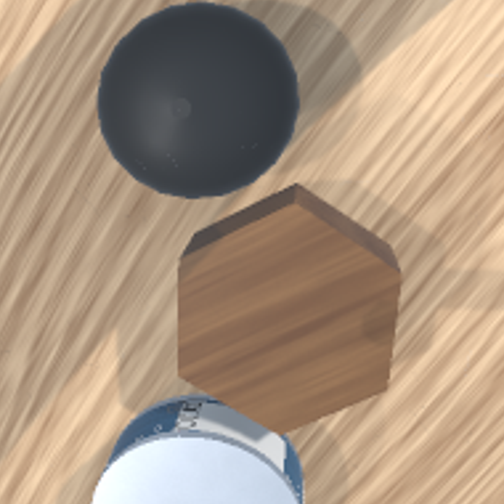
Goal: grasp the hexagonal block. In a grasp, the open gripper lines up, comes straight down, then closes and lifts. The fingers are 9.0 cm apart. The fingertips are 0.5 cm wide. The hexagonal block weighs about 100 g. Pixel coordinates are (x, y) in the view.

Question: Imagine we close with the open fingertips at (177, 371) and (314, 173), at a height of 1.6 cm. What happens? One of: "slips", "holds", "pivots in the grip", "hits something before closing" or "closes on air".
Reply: holds
